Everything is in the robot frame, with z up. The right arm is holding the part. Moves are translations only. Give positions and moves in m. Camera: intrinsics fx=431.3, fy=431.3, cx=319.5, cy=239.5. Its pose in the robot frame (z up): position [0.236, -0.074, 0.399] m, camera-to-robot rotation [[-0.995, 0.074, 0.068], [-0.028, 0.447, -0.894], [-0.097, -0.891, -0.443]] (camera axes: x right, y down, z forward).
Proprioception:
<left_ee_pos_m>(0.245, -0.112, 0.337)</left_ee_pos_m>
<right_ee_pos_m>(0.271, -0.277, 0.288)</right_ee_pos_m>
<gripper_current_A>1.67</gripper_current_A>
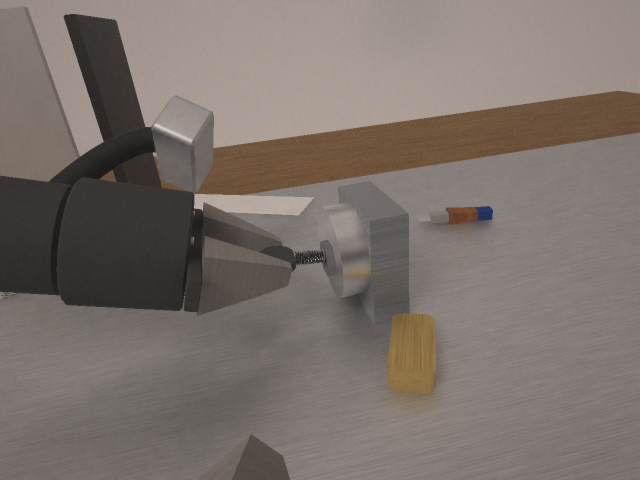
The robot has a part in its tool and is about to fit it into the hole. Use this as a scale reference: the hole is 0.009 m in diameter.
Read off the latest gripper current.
1.67 A
